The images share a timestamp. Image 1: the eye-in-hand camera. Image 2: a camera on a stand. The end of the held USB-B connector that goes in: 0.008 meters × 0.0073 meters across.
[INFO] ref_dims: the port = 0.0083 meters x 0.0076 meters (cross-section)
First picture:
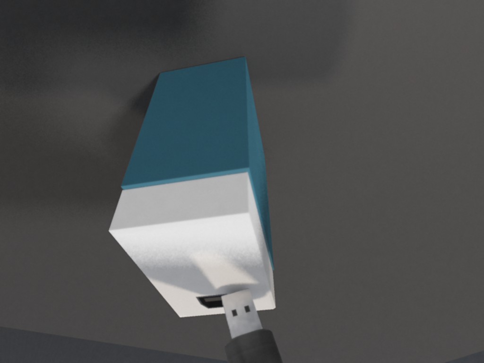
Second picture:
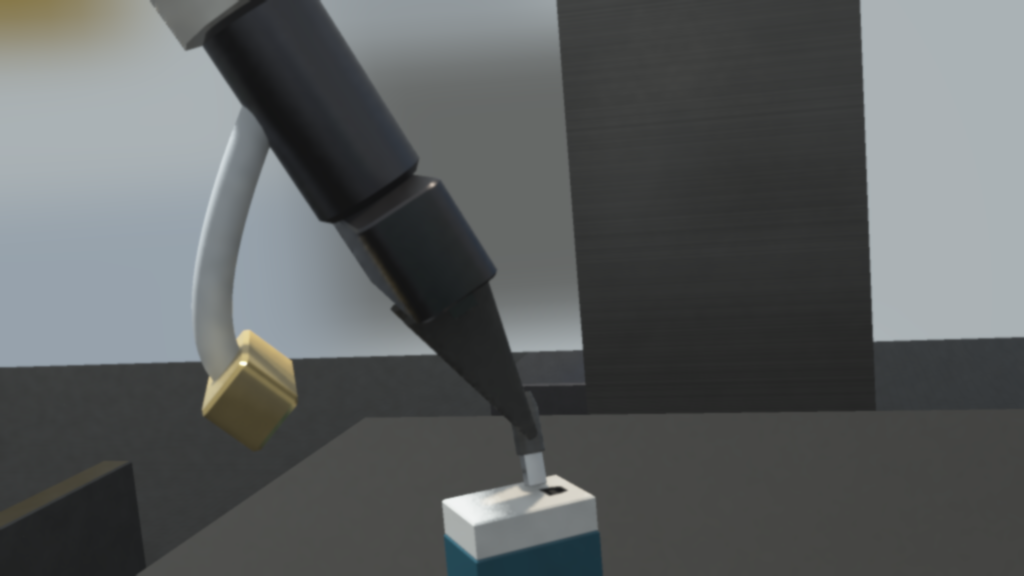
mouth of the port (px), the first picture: (215, 301)
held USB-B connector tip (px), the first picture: (235, 297)
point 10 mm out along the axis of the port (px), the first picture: (213, 336)
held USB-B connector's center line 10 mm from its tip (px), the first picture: (245, 332)
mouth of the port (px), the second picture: (554, 490)
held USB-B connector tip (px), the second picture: (536, 484)
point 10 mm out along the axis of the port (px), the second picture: (552, 464)
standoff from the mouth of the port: 1.3 mm
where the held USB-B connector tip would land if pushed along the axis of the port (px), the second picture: (536, 487)
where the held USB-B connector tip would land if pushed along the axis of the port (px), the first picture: (235, 293)
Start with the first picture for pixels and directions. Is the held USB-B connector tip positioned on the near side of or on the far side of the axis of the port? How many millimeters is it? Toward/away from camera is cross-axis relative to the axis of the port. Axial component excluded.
5.6 mm to the near side
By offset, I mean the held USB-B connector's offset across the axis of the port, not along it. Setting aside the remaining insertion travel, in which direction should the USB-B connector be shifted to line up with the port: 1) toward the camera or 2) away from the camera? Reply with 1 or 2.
2
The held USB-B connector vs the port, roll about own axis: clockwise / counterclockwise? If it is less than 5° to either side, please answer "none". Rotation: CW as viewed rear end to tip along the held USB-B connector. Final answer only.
clockwise
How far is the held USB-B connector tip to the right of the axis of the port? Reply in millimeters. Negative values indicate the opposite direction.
6.0
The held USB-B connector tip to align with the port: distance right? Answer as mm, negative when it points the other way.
-6.0
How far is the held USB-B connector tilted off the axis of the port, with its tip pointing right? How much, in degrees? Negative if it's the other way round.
-16
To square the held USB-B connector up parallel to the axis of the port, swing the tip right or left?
right
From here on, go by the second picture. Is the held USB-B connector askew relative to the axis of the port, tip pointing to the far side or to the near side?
near side
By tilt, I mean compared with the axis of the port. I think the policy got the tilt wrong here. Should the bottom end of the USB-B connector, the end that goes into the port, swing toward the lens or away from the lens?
away
